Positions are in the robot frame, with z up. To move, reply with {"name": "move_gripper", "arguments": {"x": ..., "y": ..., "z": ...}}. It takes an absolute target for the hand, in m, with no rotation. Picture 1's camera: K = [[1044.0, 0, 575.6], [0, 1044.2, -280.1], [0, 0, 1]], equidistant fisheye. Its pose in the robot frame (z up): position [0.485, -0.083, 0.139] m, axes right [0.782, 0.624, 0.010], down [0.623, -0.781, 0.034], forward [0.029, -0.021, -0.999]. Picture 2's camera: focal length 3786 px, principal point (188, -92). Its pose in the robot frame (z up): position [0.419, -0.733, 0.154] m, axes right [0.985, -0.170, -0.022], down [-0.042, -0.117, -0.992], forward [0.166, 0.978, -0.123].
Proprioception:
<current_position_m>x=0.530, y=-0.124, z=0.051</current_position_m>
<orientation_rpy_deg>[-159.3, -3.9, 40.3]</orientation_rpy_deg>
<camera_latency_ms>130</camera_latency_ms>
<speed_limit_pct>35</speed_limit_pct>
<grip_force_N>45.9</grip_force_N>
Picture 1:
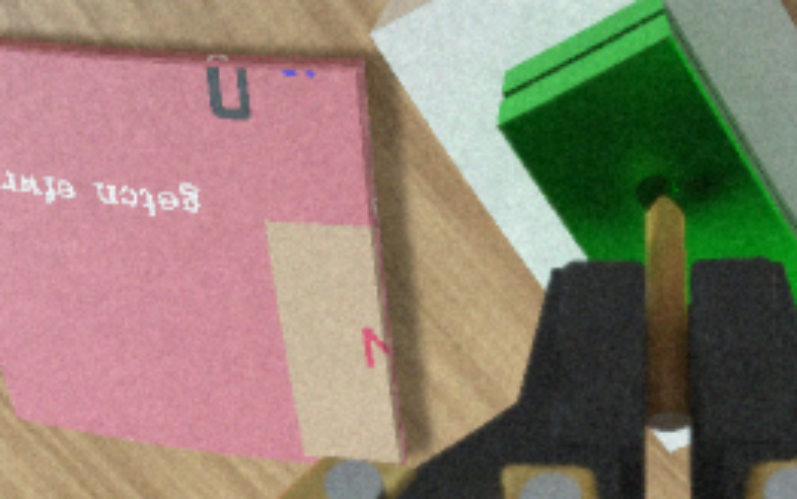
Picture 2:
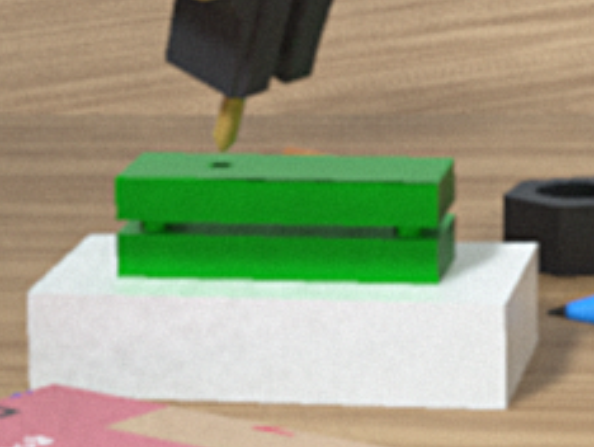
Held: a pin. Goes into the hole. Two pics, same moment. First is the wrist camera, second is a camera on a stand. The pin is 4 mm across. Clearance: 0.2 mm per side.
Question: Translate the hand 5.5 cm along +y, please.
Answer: {"name": "move_gripper", "arguments": {"x": 0.530, "y": -0.069, "z": 0.051}}
